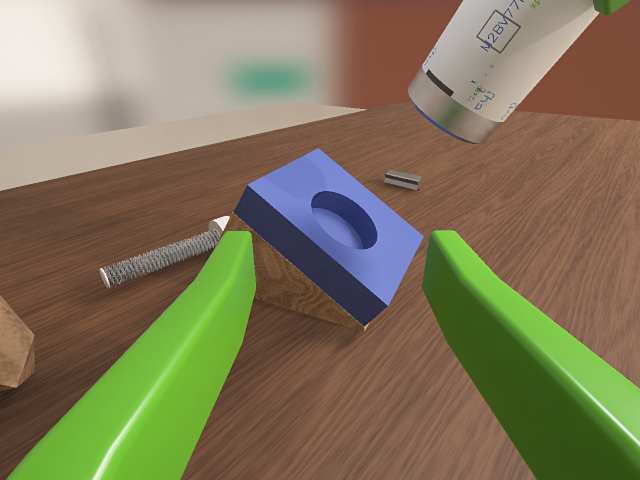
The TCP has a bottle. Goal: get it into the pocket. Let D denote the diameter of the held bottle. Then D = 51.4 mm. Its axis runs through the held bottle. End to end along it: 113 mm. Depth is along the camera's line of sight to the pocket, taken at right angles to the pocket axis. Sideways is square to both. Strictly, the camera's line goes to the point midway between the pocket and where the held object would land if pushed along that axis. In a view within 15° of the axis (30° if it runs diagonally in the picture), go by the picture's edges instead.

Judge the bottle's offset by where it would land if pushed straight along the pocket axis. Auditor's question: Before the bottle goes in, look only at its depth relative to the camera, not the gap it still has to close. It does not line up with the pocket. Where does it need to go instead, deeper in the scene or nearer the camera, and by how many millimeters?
Nearer the camera, 9.2 mm

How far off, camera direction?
9.2 mm too far from the camera.

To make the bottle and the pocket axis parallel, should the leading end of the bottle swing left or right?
left

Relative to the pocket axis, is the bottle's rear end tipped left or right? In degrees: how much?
3.1° left

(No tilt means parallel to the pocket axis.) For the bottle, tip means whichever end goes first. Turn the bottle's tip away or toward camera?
toward

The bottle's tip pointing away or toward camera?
away

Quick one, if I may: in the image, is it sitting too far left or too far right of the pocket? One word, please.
right

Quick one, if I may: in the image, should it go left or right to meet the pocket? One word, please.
left

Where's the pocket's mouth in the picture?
(345, 218)

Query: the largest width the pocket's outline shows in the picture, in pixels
78

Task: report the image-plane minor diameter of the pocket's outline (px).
42

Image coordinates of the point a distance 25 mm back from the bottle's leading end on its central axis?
(477, 73)

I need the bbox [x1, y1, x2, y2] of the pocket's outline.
[311, 191, 377, 249]

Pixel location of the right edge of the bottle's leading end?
(481, 141)

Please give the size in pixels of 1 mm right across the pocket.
1.5

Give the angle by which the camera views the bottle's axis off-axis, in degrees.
74.8

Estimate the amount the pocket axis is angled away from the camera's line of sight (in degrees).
57.7

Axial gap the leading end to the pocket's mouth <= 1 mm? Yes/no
no

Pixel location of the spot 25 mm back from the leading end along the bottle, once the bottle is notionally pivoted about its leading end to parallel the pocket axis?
(479, 75)

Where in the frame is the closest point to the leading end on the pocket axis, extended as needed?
(431, 110)

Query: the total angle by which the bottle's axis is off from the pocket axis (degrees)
4.6
